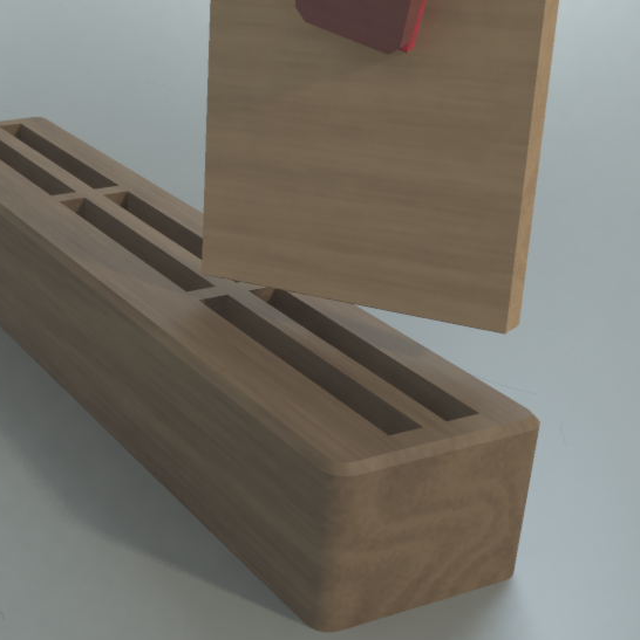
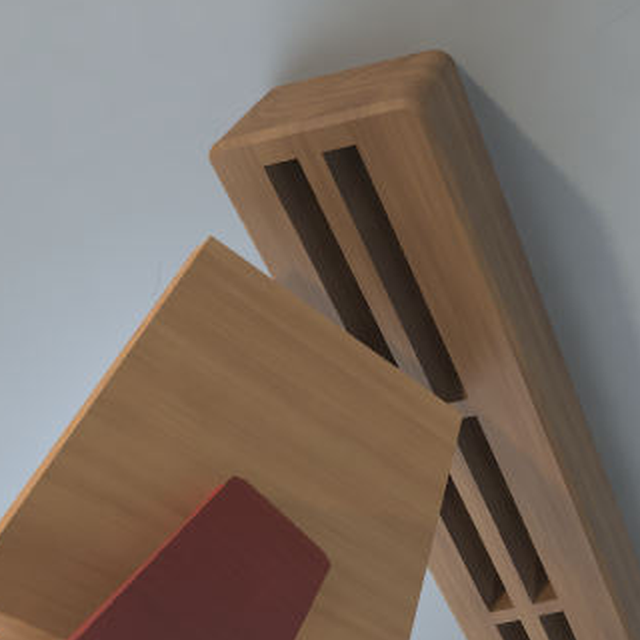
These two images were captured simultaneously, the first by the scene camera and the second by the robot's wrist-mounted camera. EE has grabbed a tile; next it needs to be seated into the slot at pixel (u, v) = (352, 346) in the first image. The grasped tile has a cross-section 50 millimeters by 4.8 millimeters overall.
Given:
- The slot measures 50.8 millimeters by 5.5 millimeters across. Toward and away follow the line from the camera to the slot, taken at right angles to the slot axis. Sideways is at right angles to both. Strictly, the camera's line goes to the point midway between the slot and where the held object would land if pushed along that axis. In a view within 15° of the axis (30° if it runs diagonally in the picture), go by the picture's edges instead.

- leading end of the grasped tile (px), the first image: (350, 298)
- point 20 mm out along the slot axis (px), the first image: (365, 218)
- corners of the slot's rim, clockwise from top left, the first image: (248, 290), (276, 285), (479, 413), (446, 421)
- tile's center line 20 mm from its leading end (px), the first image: (360, 165)
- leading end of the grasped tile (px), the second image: (337, 338)
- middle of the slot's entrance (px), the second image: (347, 297)
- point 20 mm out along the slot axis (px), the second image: (310, 371)
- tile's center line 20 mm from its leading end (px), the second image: (298, 429)
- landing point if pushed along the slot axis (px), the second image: (347, 318)
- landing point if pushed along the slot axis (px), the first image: (346, 334)
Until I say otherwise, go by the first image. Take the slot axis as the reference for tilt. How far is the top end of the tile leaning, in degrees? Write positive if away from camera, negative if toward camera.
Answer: +6°
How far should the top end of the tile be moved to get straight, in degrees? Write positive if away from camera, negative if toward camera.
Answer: -6°
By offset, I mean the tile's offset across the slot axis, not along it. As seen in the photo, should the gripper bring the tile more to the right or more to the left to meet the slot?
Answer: It should bring it more to the right.
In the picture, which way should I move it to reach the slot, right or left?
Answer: right
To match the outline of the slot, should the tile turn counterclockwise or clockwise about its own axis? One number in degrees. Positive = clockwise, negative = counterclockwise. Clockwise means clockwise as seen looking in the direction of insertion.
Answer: +27
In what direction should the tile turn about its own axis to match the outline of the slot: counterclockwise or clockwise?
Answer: clockwise
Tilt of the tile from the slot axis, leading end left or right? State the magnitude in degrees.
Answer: right, 1°
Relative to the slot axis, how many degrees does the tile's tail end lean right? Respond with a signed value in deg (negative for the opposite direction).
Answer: -1
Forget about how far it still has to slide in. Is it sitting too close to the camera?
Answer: No
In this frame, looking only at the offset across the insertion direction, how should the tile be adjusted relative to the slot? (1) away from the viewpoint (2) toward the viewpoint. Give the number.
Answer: 2
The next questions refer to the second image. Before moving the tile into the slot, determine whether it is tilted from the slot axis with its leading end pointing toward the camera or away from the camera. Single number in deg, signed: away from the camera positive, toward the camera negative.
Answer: -6
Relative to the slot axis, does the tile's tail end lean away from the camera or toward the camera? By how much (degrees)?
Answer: away, 6°
